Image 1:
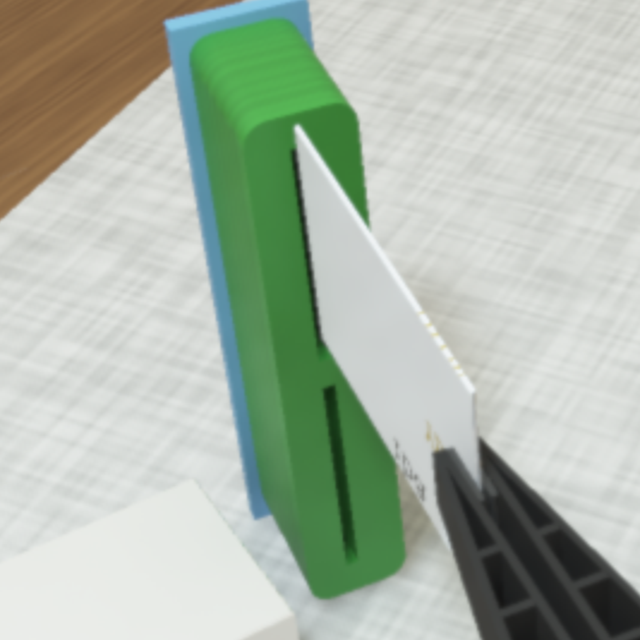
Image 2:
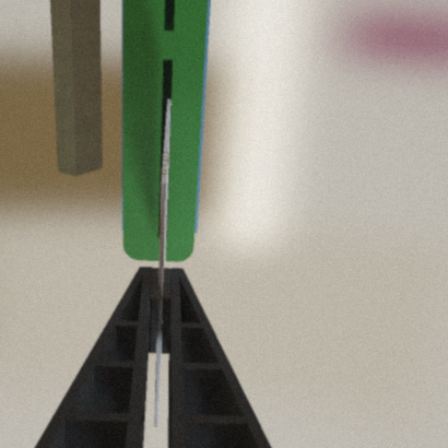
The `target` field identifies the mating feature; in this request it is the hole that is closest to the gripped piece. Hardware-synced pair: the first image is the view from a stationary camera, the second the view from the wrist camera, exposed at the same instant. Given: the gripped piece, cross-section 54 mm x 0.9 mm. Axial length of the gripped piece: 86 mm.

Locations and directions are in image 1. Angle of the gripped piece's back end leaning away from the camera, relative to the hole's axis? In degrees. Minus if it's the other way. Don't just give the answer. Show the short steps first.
If it were straight, the gripped piece would be seen about 40° from end-on
It's seen about 40° from end-on
Its back end leans 40 - 40 = 0°
Answer: 0
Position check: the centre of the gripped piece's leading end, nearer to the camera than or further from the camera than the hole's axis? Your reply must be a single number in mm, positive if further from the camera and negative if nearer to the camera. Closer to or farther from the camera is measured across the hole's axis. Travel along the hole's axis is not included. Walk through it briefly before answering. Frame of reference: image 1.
Image 1: tip at (310,235), hole at (311,258)
Image 2: tip at (166,188), hole at (164,154)
Let g be the gap along the axis, d the offset away from image 1's camera, and s the offset to the right in image 1
s ≈ 2.2 mm
In image 1 it looks -4.1 mm out along the axis: 0.65 g + 0.76 d = -4.1
In image 2 it looks 10.2 mm out along the axis: 0.24 g - 0.92 d + 0.31 s = 10.2
Solving: g = 4.4 mm, d = -9.2 mm
Answer: -9.2
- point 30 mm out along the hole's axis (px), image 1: (363,343)
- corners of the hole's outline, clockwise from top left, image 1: (290,150), (304,146), (331,357), (319,361)
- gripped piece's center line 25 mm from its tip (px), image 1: (355,305)
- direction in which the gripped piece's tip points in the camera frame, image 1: [-0.49, -0.55, 0.68]
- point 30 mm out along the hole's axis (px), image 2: (163,182)
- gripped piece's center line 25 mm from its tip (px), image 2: (165,214)
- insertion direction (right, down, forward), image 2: [-0.04, -0.47, 0.88]
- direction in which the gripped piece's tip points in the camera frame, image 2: [-0.03, -0.47, 0.88]
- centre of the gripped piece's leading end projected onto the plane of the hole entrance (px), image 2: (166,184)
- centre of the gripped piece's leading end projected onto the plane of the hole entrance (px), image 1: (303,223)
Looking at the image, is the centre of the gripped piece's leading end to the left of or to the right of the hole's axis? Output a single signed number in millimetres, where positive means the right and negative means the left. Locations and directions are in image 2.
+0.8
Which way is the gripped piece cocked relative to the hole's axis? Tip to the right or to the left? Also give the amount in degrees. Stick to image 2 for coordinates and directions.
0 degrees
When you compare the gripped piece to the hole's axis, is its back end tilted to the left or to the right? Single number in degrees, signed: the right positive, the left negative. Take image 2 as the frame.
0
